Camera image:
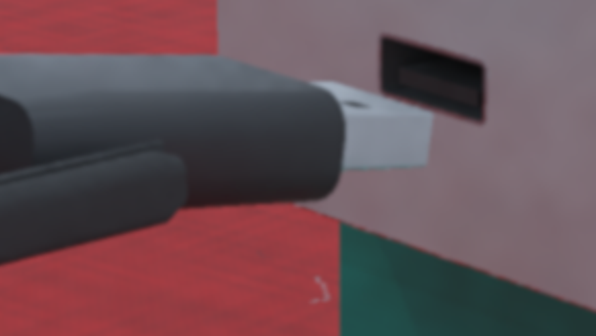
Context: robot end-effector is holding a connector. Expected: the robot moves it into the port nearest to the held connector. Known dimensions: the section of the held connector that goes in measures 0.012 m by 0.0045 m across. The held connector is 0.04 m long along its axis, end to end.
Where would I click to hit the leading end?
[379, 123]

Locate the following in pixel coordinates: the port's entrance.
[431, 78]

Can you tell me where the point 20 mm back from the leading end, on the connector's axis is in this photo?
[189, 129]

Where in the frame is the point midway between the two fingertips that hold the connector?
[78, 145]

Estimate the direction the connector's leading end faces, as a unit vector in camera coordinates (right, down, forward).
[0.61, -0.12, 0.79]

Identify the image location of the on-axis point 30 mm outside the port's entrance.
[151, 141]

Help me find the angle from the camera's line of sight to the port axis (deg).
47

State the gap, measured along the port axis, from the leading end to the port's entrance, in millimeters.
10

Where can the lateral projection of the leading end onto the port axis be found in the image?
[343, 98]

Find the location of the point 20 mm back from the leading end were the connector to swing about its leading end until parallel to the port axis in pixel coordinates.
[187, 169]

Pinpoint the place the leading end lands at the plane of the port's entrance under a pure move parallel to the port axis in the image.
[468, 102]

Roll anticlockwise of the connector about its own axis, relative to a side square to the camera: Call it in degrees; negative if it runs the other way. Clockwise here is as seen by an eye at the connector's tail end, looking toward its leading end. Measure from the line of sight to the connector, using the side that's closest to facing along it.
-14

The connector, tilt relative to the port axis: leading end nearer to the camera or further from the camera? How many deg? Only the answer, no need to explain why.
4° further

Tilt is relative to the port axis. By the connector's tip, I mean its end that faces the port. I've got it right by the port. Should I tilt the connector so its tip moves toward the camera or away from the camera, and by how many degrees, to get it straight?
Tip toward the camera, 4°

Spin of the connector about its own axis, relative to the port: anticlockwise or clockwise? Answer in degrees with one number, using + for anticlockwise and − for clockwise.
0

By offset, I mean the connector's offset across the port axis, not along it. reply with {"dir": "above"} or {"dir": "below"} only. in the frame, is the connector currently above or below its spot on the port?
{"dir": "below"}

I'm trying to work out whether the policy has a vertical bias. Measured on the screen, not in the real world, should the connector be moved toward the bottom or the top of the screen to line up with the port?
Top

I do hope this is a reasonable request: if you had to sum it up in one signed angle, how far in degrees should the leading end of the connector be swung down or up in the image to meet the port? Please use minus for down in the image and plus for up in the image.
+8°

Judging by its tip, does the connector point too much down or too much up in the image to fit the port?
down

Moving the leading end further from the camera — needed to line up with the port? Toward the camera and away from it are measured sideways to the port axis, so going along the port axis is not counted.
Yes

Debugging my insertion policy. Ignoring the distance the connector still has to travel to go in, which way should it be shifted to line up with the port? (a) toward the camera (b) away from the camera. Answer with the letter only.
b
